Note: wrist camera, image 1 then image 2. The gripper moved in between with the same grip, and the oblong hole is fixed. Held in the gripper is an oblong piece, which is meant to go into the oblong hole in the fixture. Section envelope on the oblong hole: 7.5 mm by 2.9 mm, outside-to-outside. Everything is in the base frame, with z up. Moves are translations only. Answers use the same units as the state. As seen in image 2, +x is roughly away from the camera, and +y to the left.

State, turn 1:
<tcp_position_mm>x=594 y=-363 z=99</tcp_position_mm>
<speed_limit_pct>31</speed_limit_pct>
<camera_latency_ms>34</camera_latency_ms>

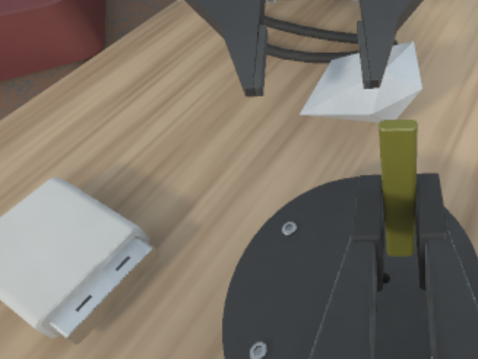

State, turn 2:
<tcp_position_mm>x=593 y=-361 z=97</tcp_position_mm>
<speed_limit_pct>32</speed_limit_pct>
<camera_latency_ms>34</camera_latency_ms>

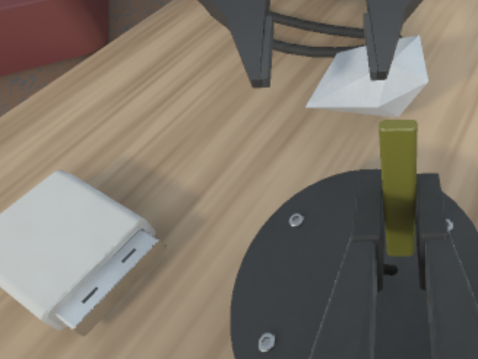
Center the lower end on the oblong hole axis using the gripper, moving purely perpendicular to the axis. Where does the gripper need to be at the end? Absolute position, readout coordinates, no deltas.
x=591 y=-357 z=97
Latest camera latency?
34 ms
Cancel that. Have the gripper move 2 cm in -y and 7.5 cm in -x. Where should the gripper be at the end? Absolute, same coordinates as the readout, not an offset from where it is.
x=518 y=-381 z=97
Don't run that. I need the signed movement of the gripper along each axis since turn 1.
x=-1 y=2 z=-2
